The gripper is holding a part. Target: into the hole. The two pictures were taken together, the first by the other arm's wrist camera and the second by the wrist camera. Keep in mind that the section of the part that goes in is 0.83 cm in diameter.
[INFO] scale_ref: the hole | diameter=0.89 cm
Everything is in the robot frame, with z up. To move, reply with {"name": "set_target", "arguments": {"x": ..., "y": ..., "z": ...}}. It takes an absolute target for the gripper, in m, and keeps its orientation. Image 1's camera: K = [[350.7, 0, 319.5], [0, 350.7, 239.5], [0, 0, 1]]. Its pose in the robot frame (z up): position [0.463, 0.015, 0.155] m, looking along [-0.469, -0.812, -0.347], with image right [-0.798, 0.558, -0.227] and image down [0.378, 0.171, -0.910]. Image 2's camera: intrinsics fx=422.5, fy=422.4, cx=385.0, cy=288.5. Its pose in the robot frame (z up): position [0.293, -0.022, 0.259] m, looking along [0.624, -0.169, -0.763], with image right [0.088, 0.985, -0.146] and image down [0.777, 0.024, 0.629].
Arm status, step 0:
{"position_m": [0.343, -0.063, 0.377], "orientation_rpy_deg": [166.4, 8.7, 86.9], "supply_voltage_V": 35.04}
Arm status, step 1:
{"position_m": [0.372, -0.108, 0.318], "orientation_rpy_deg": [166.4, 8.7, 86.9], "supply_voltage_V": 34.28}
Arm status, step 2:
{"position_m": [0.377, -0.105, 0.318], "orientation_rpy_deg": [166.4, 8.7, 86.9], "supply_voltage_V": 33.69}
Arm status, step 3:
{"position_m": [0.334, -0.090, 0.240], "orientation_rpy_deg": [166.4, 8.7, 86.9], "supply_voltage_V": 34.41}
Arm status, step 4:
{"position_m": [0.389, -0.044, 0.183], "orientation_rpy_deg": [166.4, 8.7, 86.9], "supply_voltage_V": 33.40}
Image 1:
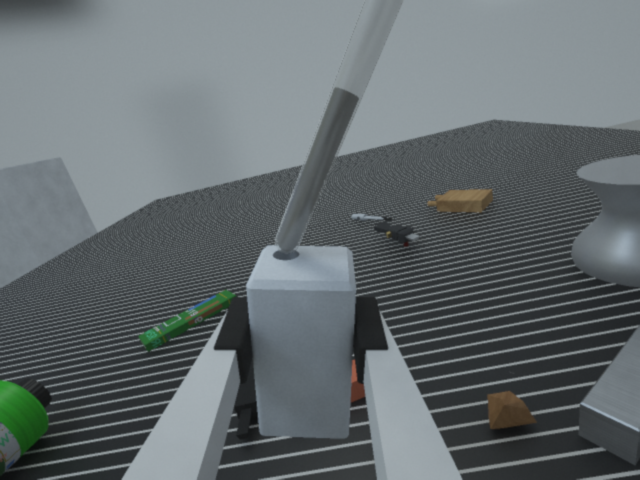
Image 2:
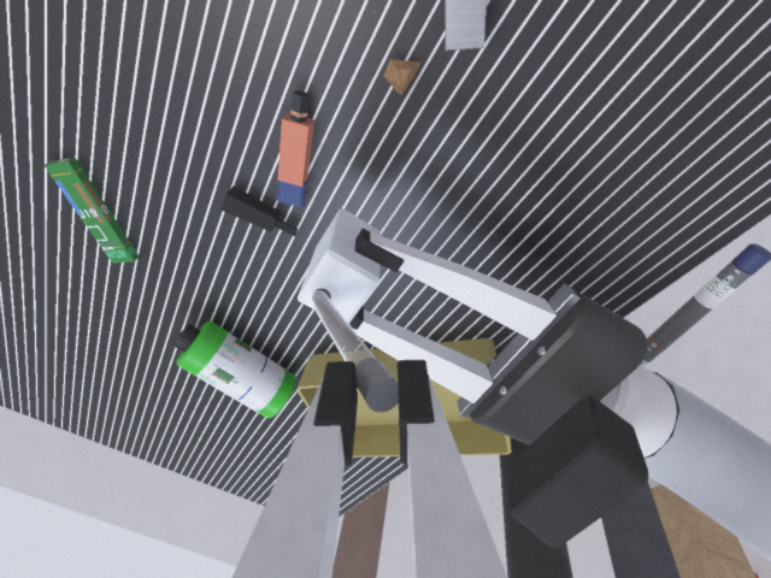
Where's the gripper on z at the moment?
0.183 m
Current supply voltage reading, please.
33.40 V
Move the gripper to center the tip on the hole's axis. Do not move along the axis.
{"name": "set_target", "arguments": {"x": 0.389, "y": -0.042, "z": 0.183}}
